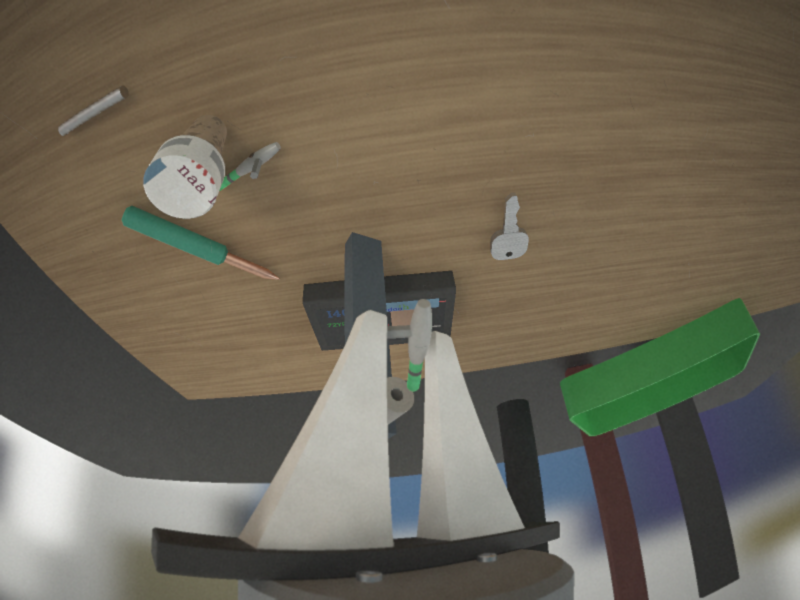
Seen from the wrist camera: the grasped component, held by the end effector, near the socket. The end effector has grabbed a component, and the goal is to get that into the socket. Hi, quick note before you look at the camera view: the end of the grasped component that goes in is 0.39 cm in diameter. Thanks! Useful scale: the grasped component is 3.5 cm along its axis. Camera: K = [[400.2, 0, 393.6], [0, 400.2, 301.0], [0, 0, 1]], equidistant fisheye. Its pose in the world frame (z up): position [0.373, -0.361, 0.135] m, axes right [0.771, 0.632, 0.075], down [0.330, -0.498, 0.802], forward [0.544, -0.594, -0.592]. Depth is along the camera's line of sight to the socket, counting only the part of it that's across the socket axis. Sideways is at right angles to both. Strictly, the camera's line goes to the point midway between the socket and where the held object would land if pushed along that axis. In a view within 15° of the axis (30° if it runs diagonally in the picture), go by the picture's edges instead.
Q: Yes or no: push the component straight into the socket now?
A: No. Tilt the component's tail end 24° down in the image and 11° farther from the camera, pivoting on its leading end. Move the component 1 mm up in the image and 1 mm closer to the camera. Then guide it straight in.
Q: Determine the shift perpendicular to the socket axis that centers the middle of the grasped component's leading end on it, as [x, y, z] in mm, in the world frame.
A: [-1.3, -0.3, -0.6]
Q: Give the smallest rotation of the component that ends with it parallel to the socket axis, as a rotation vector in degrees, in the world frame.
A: [12, 2, -24]
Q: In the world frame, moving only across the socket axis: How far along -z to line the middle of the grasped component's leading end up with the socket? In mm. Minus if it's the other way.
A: 1
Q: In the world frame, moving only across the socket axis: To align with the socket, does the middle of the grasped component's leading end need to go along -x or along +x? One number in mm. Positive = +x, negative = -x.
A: -1
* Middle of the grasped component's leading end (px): (412, 387)
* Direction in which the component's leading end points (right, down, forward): [-0.04, 0.75, 0.66]
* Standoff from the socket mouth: 8 mm
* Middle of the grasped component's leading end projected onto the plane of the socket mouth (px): (400, 396)
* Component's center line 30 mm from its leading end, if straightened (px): (469, 340)
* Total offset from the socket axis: 2 mm
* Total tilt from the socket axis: 27°
